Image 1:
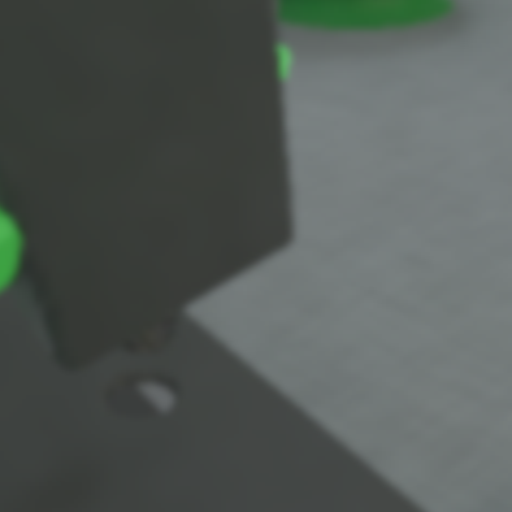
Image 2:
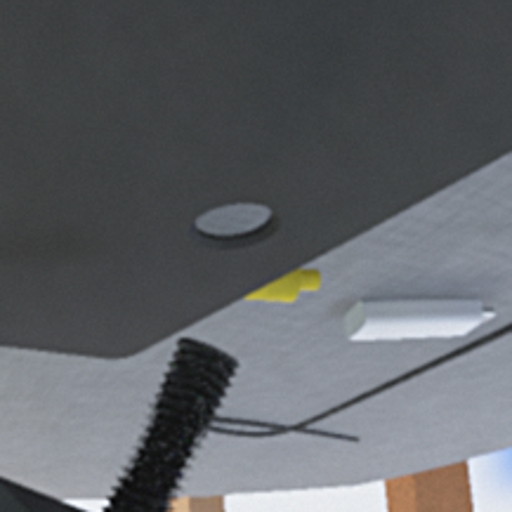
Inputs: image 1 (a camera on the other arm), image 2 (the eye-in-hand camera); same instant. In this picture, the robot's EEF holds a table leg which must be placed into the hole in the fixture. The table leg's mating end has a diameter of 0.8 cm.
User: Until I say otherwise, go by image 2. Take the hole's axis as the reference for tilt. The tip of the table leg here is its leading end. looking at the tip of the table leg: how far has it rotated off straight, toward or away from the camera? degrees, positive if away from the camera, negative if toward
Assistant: -4.5°
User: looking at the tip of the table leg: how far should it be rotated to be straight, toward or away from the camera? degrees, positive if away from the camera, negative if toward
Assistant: +4.5°
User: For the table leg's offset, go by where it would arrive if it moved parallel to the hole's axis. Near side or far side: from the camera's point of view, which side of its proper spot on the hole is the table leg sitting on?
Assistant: Far side
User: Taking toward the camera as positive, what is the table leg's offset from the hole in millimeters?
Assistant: -3.1 mm
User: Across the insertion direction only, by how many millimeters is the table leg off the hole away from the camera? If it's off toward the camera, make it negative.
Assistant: +3.1 mm
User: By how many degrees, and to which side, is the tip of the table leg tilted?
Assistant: 29.9° to the right
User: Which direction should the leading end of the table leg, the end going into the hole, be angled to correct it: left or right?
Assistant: left
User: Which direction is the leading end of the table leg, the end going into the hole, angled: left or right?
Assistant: right
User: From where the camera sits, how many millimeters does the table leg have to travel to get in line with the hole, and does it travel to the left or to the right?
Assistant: 4.9 mm, to the right
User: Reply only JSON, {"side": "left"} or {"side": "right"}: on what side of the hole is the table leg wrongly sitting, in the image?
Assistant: {"side": "left"}
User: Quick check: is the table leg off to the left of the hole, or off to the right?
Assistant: It's off to the left.
